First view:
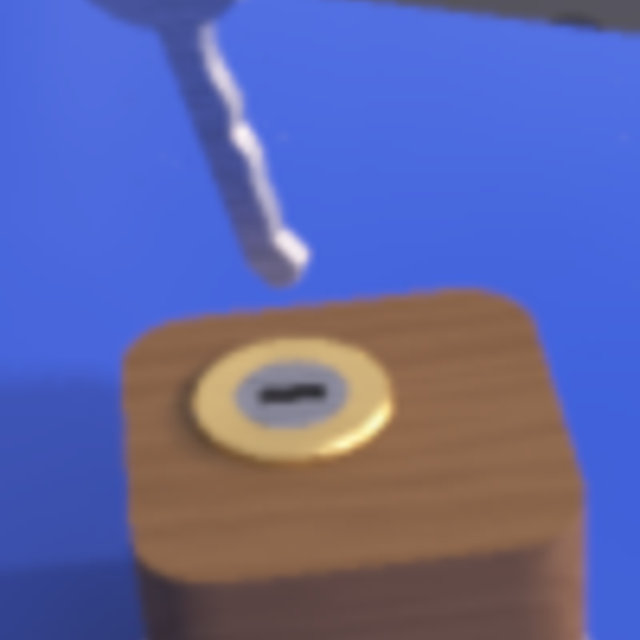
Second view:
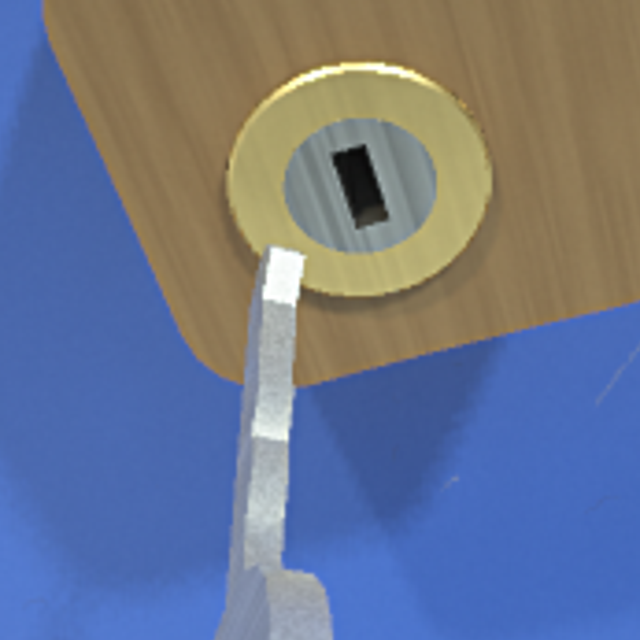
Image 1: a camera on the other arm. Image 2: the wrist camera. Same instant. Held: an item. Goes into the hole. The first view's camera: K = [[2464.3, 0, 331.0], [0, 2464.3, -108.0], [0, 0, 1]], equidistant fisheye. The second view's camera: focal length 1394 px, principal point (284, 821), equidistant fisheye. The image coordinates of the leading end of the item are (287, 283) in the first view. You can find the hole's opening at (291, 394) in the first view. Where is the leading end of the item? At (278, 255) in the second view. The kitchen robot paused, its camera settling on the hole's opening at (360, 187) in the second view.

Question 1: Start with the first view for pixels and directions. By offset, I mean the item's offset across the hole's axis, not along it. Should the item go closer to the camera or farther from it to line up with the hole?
Closer

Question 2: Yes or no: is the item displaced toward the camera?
No

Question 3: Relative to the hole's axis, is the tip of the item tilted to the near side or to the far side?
near side

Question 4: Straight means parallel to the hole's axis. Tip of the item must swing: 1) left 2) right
1

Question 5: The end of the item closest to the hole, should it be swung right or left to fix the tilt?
It should be swung left.

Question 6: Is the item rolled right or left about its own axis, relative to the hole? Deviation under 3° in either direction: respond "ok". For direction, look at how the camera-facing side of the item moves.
left
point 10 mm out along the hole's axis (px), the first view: (285, 322)
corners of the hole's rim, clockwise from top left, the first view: (257, 389), (324, 382), (327, 398), (259, 405)
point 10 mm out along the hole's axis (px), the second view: (368, 238)
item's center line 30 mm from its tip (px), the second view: (257, 566)
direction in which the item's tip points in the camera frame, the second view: [0.05, -0.92, 0.39]
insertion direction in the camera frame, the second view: [-0.02, -0.77, 0.64]
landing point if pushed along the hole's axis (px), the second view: (276, 202)
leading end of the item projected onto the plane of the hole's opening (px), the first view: (293, 356)
